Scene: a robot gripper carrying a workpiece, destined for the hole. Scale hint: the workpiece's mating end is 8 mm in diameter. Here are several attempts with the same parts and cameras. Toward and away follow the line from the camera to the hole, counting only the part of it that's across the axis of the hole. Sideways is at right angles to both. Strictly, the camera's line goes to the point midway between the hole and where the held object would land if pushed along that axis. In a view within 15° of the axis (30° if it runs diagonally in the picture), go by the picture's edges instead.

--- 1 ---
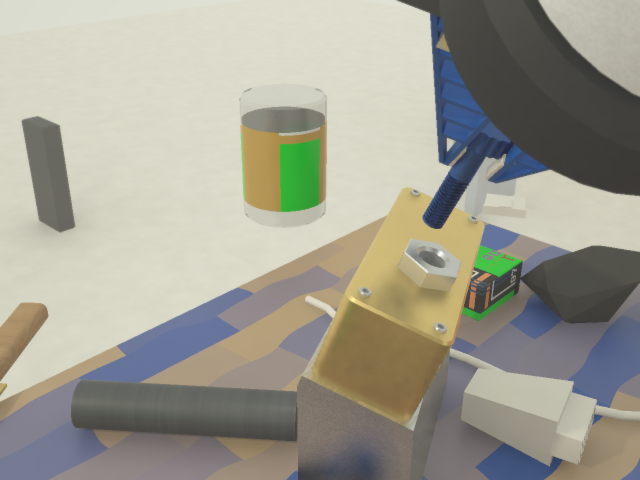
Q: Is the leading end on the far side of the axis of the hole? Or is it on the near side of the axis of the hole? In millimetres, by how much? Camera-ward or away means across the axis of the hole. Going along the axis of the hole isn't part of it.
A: Far side, 10.1 mm

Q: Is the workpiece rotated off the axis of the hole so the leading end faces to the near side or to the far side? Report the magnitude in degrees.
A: Far side, 6 degrees

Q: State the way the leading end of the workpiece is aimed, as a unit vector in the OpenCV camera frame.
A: [-0.36, 0.72, 0.59]

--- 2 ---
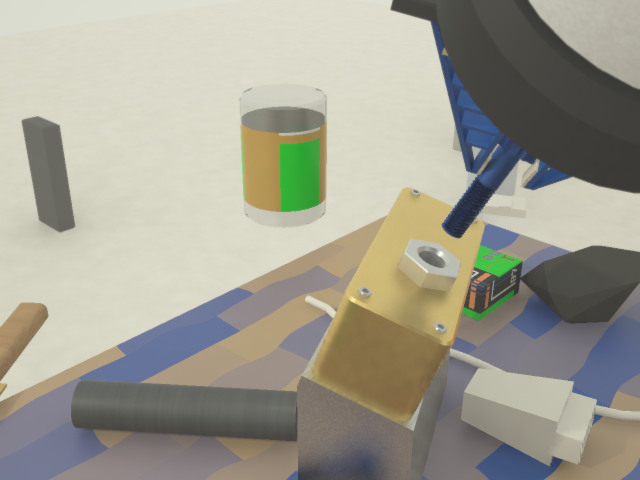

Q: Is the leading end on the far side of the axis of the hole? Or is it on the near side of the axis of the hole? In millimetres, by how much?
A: Far side, 2.4 mm

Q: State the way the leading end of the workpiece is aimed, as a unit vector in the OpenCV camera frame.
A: [-0.47, 0.74, 0.48]

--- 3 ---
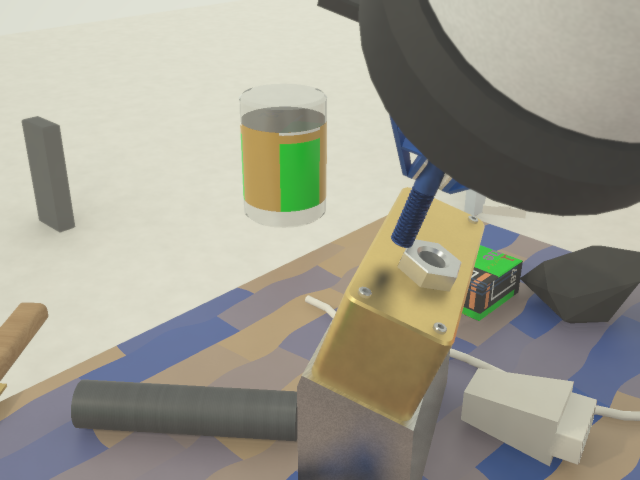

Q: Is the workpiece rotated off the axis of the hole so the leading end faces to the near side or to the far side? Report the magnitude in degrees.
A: 0 degrees

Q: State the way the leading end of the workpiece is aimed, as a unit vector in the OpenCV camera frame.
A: [-0.31, 0.81, 0.49]

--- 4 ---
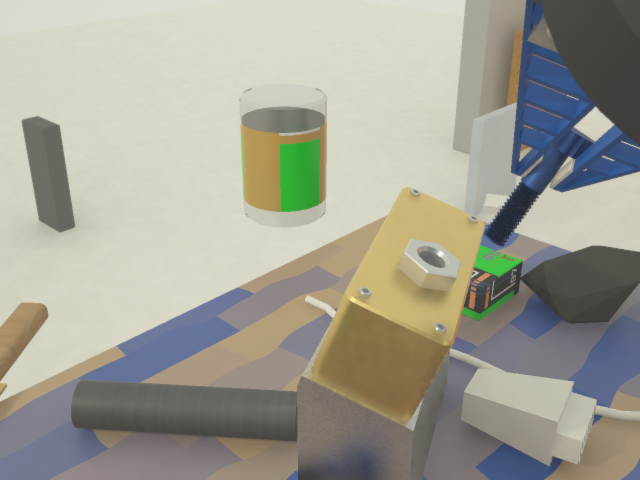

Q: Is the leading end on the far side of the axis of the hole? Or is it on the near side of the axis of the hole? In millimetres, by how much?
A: Near side, 0.9 mm

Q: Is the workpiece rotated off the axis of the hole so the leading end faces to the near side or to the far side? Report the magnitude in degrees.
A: Near side, 12 degrees

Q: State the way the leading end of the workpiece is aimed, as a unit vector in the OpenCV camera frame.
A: [-0.49, 0.80, 0.34]

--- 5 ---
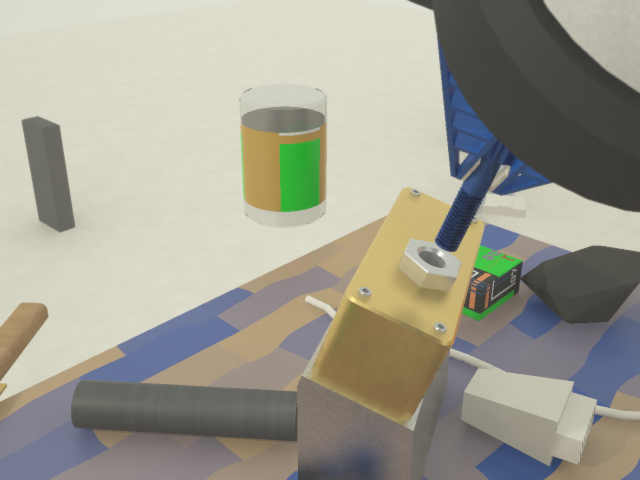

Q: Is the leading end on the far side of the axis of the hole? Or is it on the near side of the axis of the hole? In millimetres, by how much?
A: Near side, 8.3 mm

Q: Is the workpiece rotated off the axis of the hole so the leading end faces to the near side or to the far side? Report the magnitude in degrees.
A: 0 degrees

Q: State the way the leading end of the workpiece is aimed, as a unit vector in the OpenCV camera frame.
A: [-0.32, 0.80, 0.50]

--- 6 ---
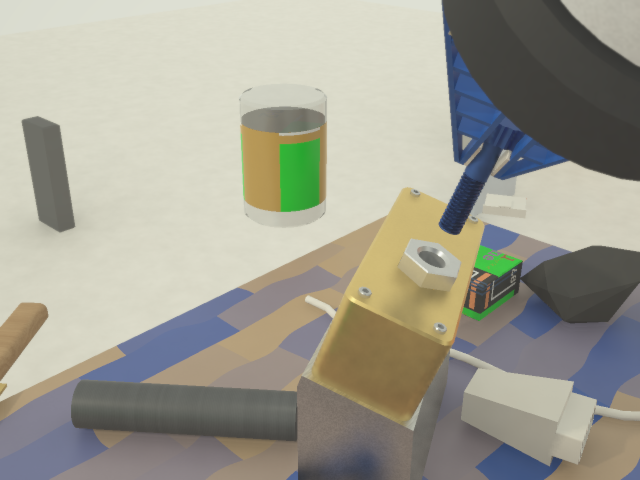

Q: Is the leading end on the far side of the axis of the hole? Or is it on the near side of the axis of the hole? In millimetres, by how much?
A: Far side, 2.4 mm

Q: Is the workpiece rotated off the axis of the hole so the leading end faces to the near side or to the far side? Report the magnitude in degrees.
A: 0 degrees

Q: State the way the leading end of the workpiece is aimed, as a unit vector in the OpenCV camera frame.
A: [-0.33, 0.80, 0.50]

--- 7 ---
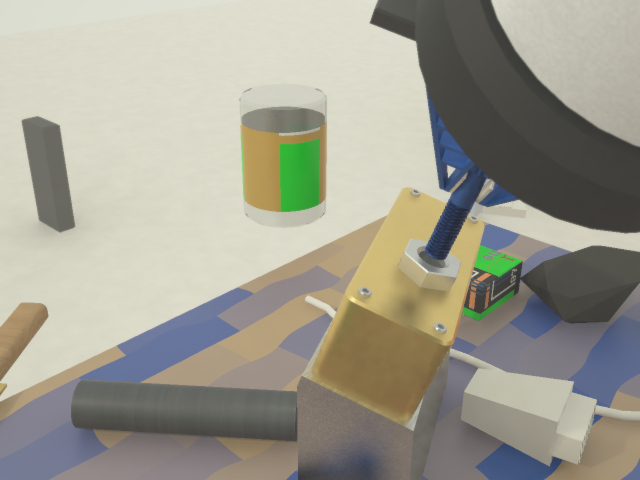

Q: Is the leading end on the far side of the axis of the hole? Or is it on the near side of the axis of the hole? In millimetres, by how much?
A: 0.0 mm

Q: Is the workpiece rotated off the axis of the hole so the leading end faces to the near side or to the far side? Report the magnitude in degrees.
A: 0 degrees

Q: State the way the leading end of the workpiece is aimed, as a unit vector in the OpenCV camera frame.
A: [-0.32, 0.80, 0.50]

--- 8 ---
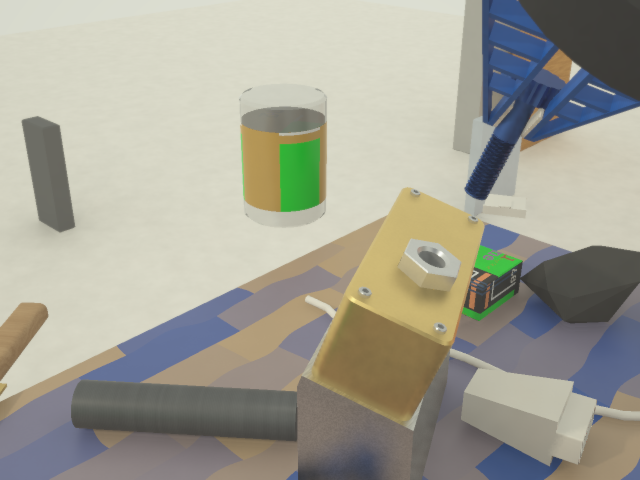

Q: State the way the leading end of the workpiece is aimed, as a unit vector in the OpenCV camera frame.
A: [-0.33, 0.80, 0.50]
